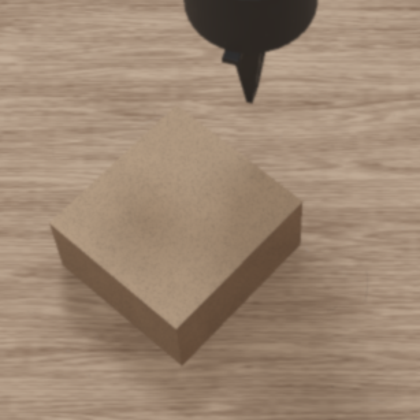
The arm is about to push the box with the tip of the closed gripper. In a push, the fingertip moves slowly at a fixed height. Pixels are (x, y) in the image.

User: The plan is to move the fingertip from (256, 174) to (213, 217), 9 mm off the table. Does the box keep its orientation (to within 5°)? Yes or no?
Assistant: Yes
